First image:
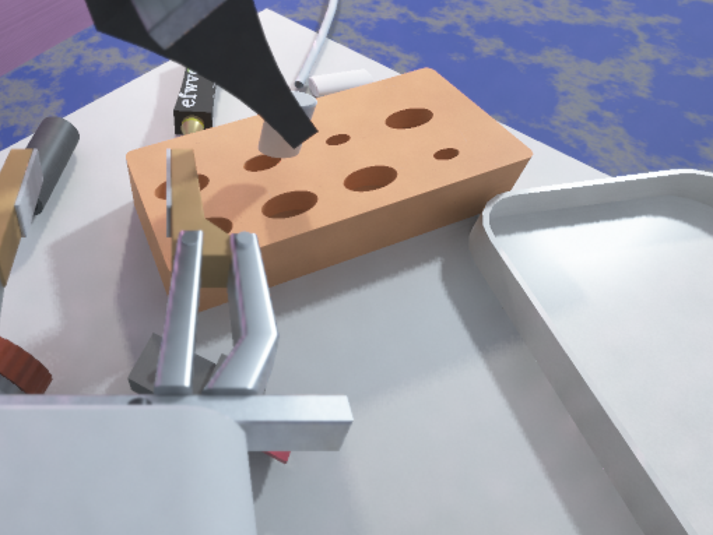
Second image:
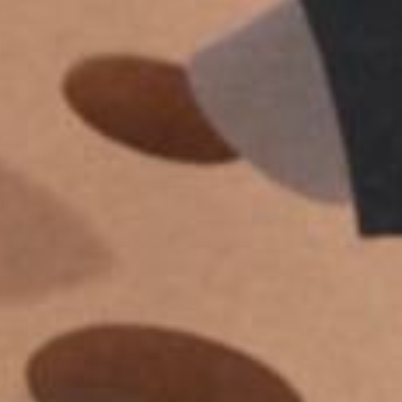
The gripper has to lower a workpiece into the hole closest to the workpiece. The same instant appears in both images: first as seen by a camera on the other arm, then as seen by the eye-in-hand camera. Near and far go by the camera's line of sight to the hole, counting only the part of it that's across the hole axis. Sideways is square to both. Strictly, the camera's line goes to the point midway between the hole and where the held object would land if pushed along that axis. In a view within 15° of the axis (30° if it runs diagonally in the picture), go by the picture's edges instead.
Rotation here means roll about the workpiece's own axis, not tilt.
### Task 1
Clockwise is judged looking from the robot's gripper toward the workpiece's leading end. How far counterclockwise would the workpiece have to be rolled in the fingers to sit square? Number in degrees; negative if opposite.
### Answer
+26
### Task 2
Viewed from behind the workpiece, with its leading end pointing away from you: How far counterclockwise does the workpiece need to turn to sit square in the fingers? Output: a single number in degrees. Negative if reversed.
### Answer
+26
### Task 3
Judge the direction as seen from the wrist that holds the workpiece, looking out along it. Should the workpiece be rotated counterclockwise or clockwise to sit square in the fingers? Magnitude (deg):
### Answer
26 degrees counterclockwise
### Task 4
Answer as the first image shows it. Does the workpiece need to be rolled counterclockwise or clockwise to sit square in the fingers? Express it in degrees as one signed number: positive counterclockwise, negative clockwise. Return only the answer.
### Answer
+26
